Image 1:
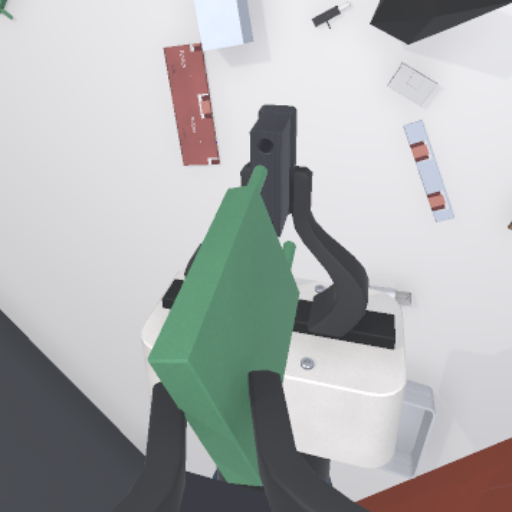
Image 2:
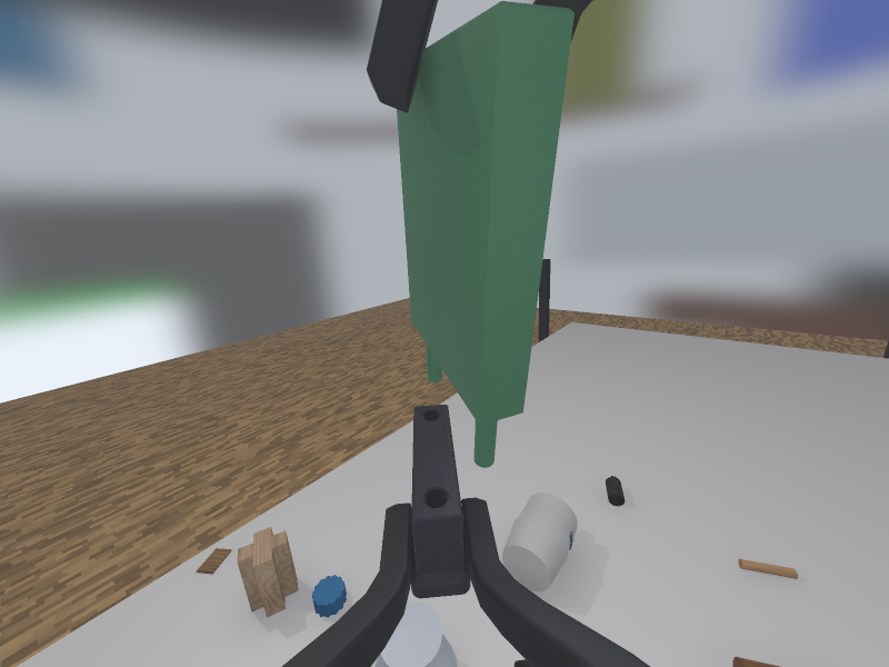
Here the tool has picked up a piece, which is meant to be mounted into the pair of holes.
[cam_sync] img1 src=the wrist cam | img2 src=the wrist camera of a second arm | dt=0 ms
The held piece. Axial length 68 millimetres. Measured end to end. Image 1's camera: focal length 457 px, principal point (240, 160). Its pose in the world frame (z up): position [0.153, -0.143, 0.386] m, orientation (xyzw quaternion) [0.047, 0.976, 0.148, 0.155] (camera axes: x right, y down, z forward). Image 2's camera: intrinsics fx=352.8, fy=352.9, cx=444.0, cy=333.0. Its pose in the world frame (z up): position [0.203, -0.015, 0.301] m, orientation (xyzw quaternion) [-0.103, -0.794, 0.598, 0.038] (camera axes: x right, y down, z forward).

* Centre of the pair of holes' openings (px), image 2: (433, 449)
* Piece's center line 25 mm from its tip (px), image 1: (258, 266)
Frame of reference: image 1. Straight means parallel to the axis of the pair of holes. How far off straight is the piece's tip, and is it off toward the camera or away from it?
6°, toward the camera
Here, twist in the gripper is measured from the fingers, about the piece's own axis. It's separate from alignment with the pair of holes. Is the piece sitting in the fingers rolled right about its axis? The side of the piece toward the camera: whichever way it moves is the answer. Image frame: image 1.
No
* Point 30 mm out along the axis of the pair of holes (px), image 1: (242, 237)
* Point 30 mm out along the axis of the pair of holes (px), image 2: (427, 339)
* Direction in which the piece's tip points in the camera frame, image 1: [0.25, -0.52, 0.82]
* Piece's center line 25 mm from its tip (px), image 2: (456, 320)
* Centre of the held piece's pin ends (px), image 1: (276, 209)
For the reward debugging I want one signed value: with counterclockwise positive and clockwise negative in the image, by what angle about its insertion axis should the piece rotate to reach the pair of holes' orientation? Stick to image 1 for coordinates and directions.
-17°
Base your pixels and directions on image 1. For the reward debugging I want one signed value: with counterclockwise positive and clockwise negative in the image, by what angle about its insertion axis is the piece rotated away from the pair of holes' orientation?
17°
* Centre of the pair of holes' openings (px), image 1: (265, 186)
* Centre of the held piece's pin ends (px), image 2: (456, 414)
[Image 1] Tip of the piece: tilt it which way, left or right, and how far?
3° to the right
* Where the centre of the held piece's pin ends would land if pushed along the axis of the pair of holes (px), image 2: (456, 451)
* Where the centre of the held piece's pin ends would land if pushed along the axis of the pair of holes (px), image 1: (282, 192)
